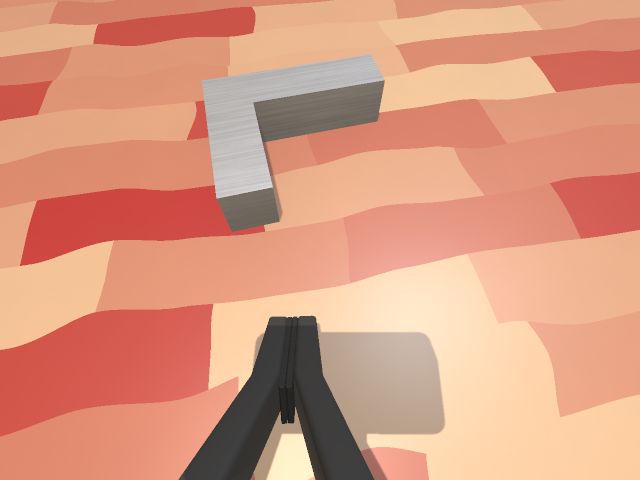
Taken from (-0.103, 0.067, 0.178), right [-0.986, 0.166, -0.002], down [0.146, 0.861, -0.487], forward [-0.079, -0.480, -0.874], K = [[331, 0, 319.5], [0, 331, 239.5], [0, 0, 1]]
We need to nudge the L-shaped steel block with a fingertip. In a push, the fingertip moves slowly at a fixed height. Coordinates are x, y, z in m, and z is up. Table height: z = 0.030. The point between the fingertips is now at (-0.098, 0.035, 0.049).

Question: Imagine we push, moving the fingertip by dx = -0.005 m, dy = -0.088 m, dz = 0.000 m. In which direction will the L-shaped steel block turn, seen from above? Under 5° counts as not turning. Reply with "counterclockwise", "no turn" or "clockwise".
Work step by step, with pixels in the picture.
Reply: The push goes from (293, 332) to (280, 160).
In the picture, it goes mostly up.
The center of mass is at (277, 124). Projected to the push's height, it's at (276, 118).
The push's line passes through the center of mass.
Pushing up, through the center of mass, slides it with almost no turn.
Answer: no turn

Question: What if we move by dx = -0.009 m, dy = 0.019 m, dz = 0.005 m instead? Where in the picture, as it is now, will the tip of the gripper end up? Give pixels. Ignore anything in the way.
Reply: (323, 378)

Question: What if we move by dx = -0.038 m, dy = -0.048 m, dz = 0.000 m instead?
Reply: (360, 216)
